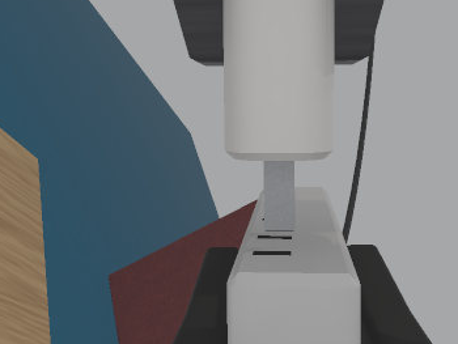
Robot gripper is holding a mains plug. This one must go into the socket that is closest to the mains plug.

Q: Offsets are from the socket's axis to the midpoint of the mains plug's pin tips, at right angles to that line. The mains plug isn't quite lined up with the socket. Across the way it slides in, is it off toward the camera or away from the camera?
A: away
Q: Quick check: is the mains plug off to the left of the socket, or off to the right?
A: It's off to the right.
